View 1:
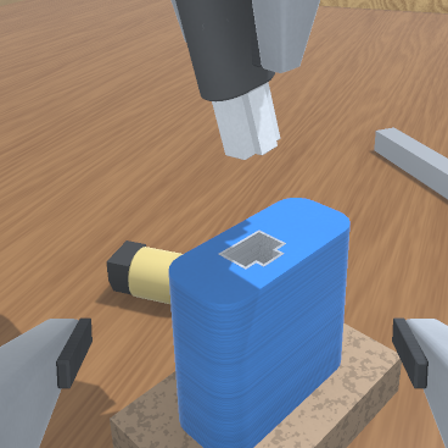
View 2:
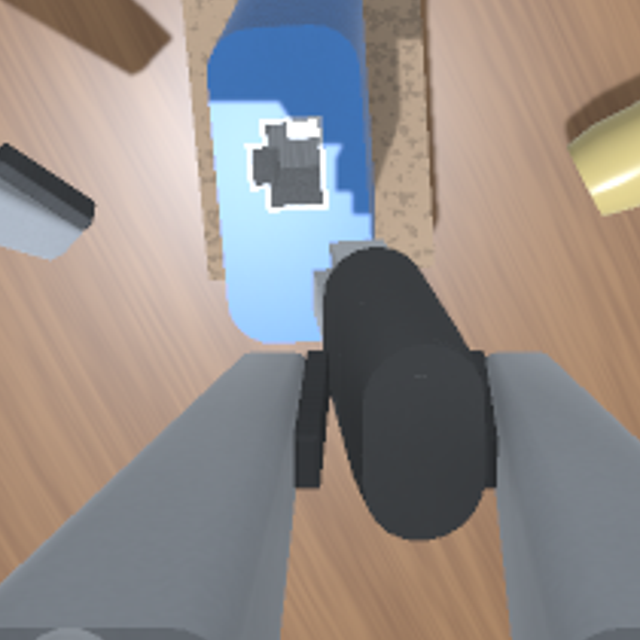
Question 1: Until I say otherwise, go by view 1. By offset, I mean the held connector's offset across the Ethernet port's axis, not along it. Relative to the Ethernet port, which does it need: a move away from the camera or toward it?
toward

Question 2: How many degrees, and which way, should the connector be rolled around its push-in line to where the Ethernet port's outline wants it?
3° counterclockwise.

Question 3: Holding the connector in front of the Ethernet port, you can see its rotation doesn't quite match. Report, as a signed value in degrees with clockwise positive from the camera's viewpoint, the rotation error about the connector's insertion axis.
+3 degrees

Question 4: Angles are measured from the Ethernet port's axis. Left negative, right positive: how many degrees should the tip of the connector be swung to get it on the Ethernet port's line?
-12°

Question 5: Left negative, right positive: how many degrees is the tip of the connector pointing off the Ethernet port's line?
12°
